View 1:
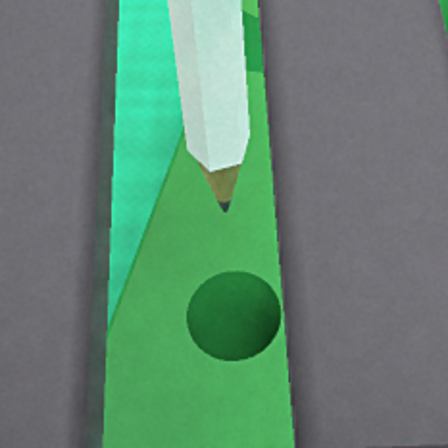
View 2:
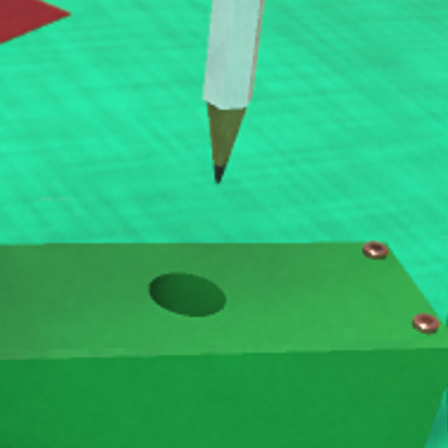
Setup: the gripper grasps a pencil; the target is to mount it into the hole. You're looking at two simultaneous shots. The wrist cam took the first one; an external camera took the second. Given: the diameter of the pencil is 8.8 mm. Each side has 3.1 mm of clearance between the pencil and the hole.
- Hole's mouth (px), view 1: [233, 314]
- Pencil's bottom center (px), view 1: [225, 209]
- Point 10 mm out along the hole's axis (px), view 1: [227, 275]
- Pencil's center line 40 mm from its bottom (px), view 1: [208, 43]
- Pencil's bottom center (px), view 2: [217, 182]
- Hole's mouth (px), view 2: [187, 294]
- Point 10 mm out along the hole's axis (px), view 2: [196, 249]
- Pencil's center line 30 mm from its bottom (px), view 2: [235, 31]
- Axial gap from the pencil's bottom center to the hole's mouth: 24.6 mm
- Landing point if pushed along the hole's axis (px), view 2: [193, 297]
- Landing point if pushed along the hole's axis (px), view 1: [241, 310]
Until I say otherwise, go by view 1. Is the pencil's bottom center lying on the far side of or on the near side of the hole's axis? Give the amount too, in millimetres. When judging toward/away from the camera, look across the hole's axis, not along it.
Far side, 0.4 mm
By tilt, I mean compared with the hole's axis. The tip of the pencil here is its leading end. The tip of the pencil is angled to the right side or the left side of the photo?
It is angled to the left side.
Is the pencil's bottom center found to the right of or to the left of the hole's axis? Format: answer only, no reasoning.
Right
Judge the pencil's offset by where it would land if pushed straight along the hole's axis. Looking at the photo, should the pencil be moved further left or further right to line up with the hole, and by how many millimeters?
Further left, 1.3 mm
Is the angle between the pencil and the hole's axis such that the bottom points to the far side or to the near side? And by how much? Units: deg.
Far side, 9°
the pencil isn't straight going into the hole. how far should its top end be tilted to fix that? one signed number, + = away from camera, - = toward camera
+9°
